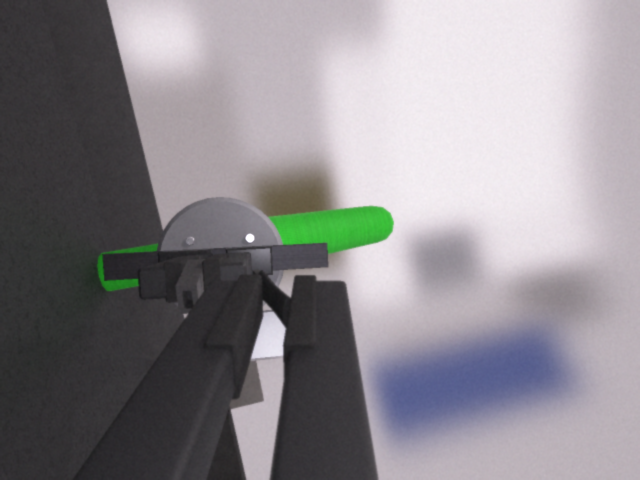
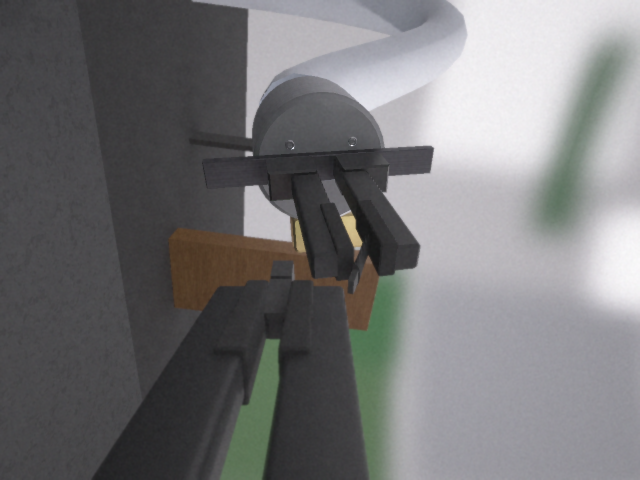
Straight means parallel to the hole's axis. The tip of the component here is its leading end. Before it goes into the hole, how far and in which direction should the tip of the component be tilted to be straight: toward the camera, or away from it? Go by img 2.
2° away from the camera
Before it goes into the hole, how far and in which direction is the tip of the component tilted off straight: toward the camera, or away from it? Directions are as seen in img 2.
2° toward the camera
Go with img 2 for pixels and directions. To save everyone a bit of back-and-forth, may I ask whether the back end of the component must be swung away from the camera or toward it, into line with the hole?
Toward
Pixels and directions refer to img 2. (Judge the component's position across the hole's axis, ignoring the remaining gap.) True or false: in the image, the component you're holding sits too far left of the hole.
False
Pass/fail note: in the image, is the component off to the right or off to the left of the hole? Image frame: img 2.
Off to the right
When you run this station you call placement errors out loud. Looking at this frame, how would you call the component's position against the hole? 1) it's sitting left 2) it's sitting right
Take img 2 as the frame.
2
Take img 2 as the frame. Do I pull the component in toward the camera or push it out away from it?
Pull it in toward the camera, 5.9 mm.
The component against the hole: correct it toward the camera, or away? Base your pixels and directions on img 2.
toward the camera
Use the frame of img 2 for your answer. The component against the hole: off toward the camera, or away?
away
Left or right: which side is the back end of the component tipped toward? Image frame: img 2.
Right
